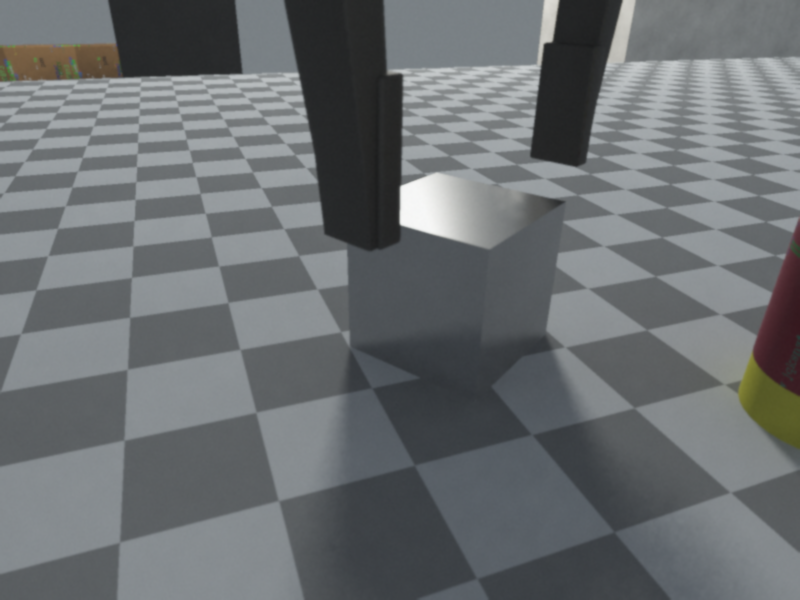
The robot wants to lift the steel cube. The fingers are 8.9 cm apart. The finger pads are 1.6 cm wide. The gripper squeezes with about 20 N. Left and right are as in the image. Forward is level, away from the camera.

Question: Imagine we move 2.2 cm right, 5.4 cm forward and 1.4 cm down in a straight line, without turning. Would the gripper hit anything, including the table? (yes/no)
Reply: yes
